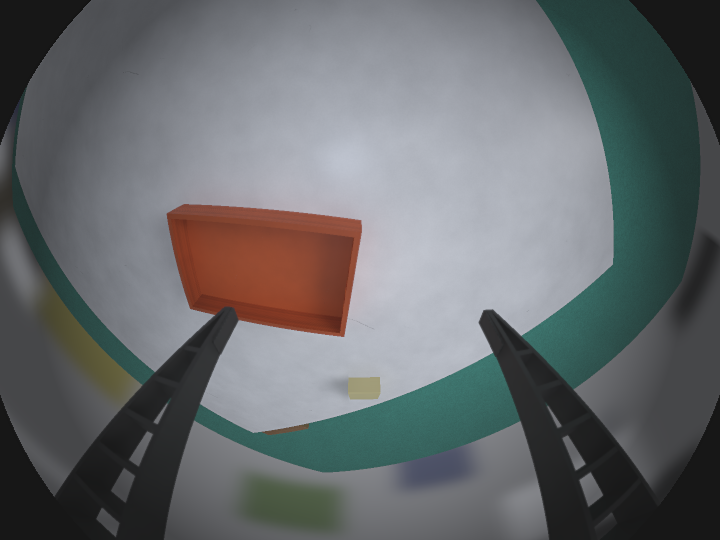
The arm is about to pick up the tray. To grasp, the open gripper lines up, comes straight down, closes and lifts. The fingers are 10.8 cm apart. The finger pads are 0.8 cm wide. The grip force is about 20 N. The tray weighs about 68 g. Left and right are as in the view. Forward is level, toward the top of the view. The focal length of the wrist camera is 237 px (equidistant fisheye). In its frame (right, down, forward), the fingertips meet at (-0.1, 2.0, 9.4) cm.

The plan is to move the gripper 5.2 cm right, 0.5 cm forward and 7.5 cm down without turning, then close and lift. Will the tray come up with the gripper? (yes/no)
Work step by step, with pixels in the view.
Open fingertips: (357, 234) and (500, 240)
Their height above the table: 0.9 cm
Way in: a finger hits the tray at (354, 237).
Answer: no
